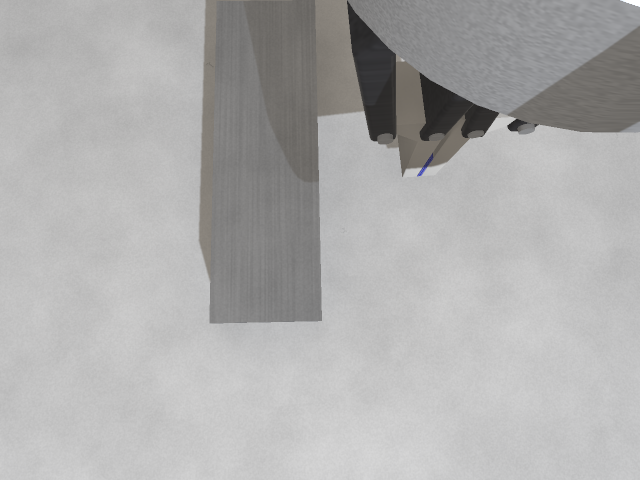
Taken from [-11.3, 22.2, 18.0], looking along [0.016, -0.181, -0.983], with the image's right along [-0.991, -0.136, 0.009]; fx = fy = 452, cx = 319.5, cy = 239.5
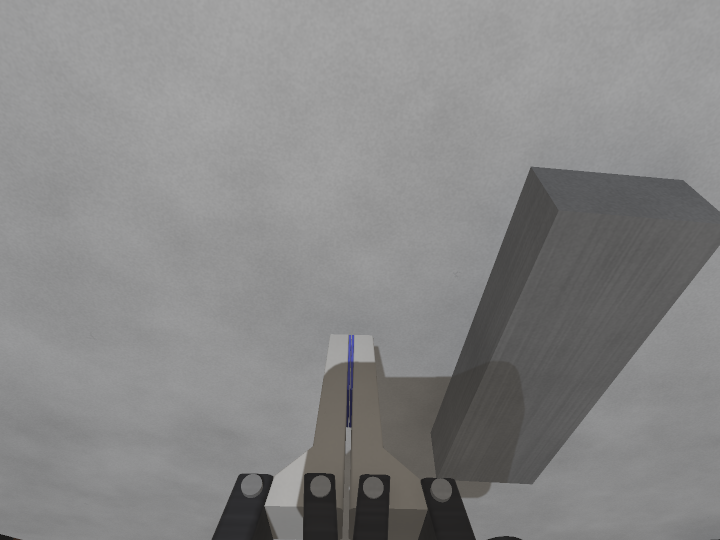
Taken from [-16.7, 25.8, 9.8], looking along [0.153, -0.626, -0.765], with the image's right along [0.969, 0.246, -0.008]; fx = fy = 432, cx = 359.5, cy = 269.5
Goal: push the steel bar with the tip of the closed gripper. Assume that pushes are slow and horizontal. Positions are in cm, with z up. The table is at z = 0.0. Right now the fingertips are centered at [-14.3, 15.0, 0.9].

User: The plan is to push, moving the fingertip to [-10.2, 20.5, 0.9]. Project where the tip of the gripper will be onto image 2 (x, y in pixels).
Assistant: [557, 249]

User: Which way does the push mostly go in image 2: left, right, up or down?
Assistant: right

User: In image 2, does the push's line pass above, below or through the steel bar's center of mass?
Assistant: Above it

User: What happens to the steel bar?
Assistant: It slides, and turns clockwise by about 15° (seen from above).

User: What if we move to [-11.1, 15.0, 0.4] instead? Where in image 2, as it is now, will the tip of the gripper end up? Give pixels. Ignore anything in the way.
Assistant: [443, 357]
